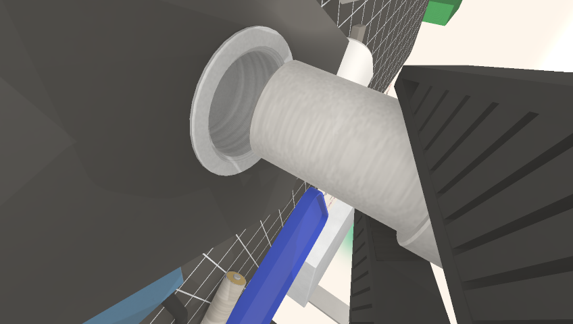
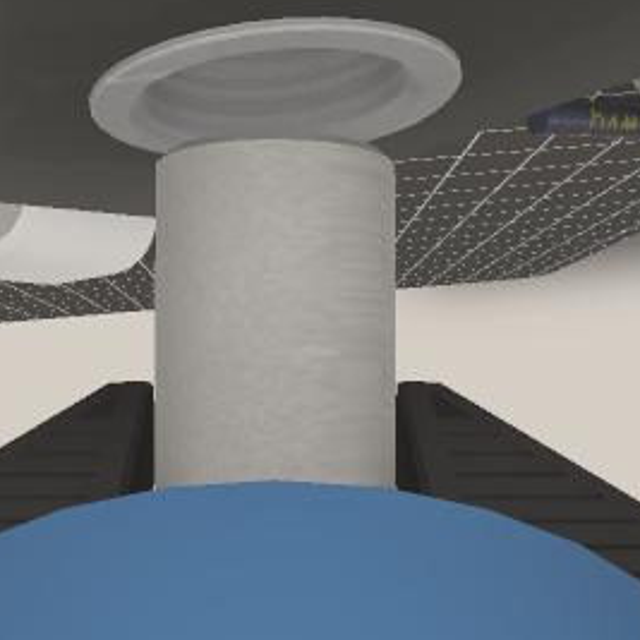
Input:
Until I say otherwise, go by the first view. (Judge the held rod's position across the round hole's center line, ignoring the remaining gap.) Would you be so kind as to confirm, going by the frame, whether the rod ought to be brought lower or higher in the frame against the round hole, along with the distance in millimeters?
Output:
Lower, 2 mm
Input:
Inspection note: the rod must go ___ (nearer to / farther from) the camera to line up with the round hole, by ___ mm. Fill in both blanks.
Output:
Nearer to, 3 mm
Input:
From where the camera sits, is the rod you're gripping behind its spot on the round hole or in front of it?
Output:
Behind
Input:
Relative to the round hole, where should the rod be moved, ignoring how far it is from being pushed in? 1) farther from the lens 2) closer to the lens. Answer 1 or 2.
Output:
2
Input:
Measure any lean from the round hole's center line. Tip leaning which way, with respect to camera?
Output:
Toward the camera.
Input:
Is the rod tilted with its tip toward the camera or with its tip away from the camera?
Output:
It's tilted 5.1° with its tip toward the camera.
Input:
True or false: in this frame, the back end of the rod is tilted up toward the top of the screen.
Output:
False
